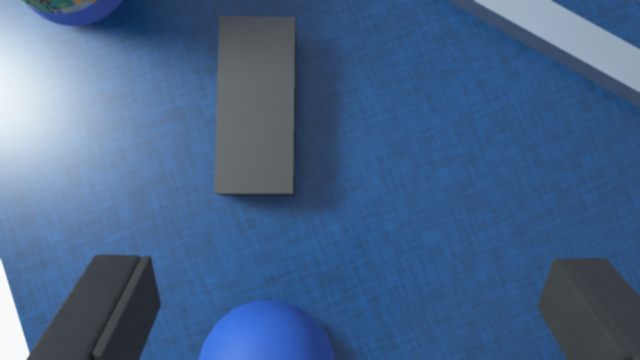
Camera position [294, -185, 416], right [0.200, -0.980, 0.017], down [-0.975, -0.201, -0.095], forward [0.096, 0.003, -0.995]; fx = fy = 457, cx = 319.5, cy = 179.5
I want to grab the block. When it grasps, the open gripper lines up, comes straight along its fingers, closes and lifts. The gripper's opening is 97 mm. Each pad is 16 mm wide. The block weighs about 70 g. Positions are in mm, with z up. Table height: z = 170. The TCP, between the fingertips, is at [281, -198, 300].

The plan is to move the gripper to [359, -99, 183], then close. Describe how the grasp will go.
A finger hits the block on the way in.
